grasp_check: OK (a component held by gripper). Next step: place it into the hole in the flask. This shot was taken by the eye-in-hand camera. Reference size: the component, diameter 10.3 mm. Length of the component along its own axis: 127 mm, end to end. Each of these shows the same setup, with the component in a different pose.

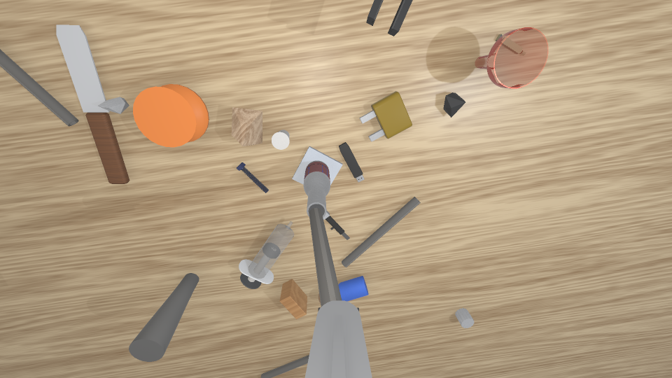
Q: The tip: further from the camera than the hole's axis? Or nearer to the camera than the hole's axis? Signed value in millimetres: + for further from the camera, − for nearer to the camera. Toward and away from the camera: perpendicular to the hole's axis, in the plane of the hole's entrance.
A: 1.7
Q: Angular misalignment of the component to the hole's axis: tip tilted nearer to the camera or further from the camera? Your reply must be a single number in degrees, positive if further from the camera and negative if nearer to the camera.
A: 1
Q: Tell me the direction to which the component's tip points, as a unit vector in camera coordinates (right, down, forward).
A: [-0.16, -0.37, 0.92]

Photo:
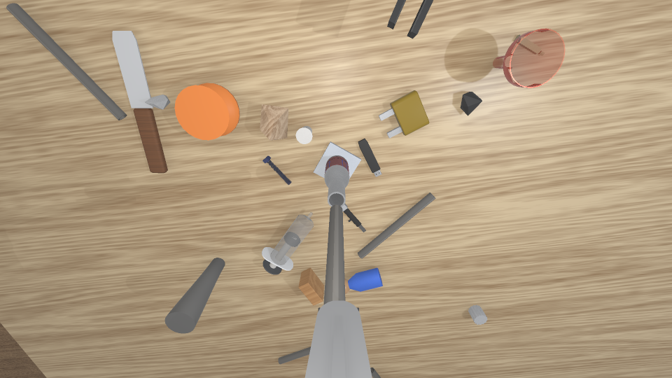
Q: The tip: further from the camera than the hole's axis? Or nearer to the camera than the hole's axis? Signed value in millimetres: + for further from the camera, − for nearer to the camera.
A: 0.0
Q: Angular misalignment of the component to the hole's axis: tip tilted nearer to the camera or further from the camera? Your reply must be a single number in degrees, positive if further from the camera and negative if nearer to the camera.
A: 0
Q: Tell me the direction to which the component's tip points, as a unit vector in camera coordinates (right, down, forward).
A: [0.00, -0.39, 0.92]

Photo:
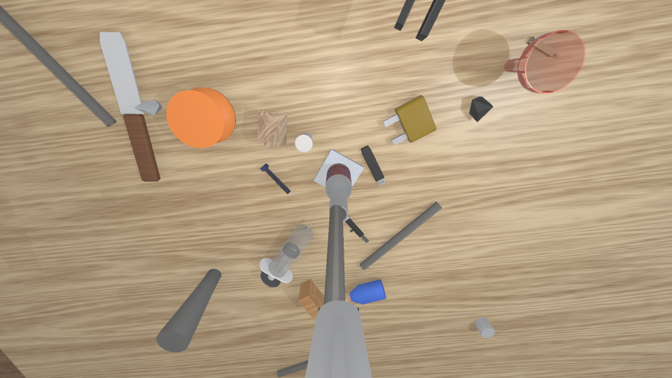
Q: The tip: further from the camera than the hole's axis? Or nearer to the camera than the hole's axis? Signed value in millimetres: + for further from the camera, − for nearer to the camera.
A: -3.6
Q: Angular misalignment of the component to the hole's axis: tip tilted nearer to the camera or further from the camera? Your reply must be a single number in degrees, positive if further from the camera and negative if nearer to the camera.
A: 0
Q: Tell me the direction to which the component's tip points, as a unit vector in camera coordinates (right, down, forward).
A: [0.00, -0.39, 0.92]

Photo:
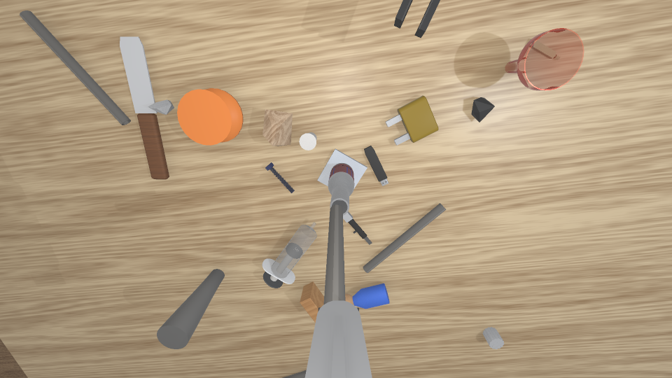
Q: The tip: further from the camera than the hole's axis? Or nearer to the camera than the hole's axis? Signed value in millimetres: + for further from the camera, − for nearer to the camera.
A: 1.3
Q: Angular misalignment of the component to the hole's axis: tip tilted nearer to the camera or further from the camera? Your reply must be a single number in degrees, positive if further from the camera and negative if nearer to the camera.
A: -3
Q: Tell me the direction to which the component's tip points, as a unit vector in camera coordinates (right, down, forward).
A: [0.00, -0.39, 0.92]

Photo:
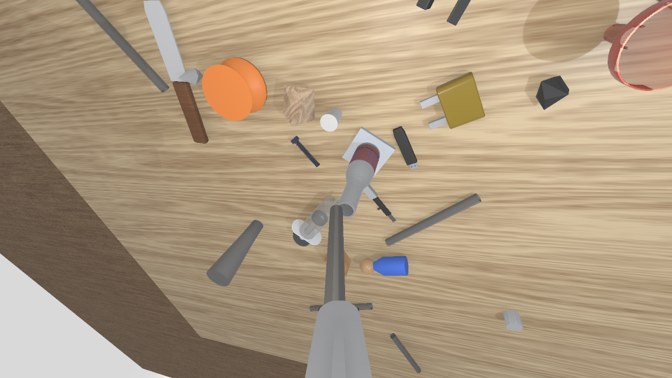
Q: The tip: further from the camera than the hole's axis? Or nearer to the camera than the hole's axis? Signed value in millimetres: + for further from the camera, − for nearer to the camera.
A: 2.3
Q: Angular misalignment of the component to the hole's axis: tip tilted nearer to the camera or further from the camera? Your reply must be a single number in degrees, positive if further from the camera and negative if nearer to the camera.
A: 18
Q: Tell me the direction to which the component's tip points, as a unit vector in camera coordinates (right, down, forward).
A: [0.00, -0.39, 0.92]

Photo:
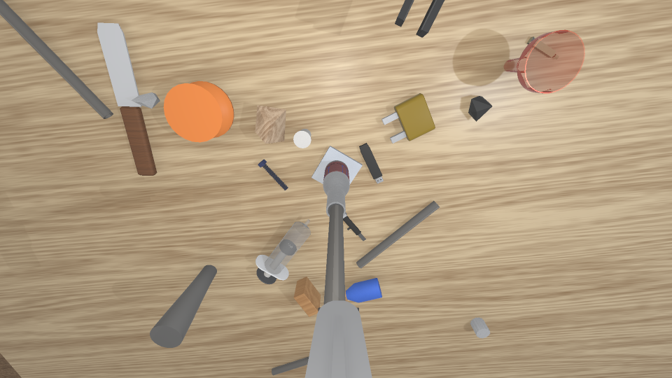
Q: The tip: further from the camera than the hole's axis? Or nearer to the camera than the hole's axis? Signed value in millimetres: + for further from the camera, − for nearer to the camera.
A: -0.4
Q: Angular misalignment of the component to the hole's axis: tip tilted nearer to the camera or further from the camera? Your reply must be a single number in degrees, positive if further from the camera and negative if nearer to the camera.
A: 0
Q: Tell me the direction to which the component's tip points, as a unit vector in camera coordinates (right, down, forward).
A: [0.00, -0.39, 0.92]
